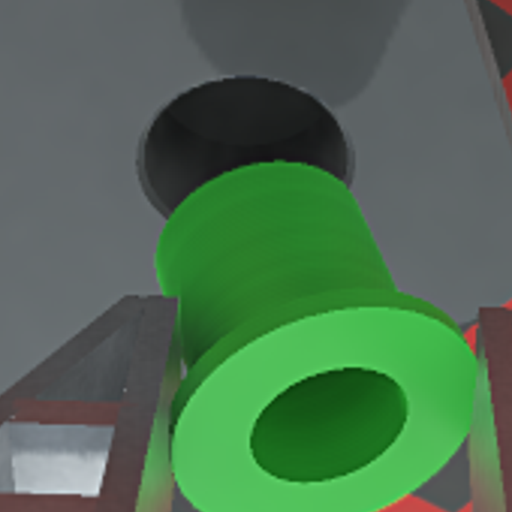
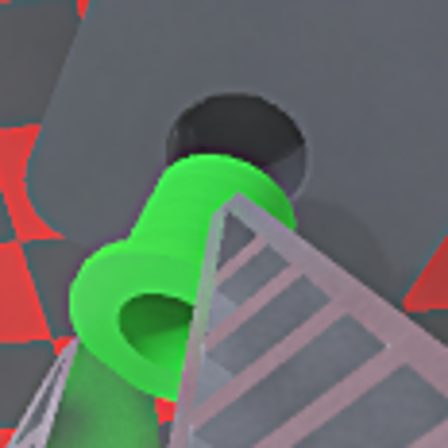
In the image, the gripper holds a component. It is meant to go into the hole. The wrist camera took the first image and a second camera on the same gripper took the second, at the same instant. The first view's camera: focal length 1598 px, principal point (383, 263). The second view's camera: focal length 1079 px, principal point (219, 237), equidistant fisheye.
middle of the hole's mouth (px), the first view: (246, 165)
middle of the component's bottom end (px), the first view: (260, 246)
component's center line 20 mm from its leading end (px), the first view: (327, 421)
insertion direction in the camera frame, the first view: [-0.06, -0.67, 0.74]
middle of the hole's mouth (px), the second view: (238, 159)
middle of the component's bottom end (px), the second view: (224, 212)
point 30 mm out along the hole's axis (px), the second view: (206, 292)
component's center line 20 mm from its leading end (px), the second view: (171, 330)
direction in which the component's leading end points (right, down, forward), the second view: [0.29, -0.65, 0.70]
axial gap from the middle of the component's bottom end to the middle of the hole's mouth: 11.5 mm
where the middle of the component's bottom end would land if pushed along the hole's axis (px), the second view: (235, 167)
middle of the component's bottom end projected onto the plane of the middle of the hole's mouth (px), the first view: (259, 159)

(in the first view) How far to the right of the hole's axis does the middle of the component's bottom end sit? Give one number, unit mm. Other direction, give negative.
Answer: 1.1

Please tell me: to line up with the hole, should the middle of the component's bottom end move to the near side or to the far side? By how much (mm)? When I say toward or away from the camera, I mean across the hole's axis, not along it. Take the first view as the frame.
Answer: far side, 0.6 mm

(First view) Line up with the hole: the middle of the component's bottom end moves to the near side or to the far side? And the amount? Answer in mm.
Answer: far side, 0.6 mm

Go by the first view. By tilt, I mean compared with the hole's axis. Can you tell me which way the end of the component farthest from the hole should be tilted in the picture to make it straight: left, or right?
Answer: Left

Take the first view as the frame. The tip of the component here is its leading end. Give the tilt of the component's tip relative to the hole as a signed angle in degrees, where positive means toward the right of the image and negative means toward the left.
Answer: -14°

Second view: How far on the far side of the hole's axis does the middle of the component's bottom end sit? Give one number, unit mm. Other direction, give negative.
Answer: 1.3

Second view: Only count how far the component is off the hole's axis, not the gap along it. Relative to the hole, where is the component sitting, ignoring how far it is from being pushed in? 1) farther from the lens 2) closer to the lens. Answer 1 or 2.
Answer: 1

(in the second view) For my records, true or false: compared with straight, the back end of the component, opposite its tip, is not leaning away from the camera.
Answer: False
